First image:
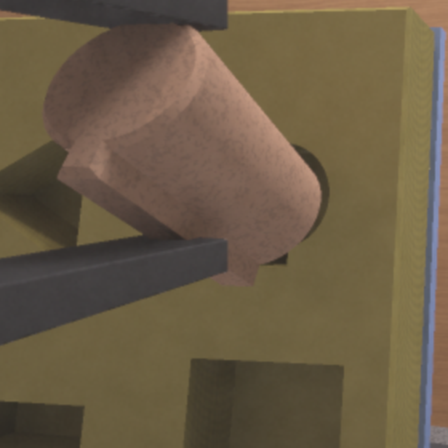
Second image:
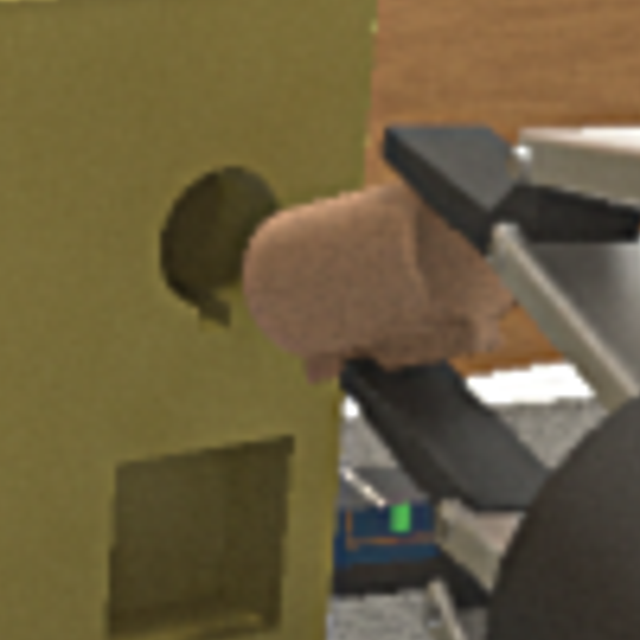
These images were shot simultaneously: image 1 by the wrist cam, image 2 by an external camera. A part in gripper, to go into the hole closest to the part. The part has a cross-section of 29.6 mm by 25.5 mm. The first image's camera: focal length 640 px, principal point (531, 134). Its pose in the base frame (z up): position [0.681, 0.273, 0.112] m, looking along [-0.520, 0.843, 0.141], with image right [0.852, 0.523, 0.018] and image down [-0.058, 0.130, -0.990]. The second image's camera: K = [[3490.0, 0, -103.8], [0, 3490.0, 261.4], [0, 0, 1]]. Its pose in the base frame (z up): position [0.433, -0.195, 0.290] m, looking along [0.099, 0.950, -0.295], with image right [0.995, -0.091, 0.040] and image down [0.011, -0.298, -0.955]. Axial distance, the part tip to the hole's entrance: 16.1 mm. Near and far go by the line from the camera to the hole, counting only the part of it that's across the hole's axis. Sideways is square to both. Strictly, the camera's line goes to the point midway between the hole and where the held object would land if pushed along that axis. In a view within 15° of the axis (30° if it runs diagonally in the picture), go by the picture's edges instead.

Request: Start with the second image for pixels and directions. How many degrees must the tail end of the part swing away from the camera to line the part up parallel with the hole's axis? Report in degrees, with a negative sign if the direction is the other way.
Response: 11
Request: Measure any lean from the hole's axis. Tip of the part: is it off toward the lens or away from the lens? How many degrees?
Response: Away from the lens, 11°
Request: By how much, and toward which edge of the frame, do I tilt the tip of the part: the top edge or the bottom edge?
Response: 21° toward the top edge
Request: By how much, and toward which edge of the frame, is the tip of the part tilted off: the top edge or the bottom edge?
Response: 21° toward the bottom edge
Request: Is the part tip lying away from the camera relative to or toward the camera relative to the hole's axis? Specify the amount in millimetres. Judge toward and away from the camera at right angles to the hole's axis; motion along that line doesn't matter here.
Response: away, 7 mm
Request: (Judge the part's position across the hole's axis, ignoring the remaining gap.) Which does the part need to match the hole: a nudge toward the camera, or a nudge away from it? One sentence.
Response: It needs a nudge toward the camera.
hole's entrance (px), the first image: (278, 195)
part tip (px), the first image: (264, 211)
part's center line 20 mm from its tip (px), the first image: (215, 165)
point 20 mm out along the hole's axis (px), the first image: (229, 190)
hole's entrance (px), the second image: (221, 238)
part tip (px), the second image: (302, 284)
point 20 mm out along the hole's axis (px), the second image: (288, 271)
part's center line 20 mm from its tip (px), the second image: (370, 268)
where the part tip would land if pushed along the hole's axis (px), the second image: (247, 258)
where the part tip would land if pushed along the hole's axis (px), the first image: (300, 213)
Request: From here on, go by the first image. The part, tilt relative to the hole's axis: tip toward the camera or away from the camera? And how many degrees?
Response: toward, 1°
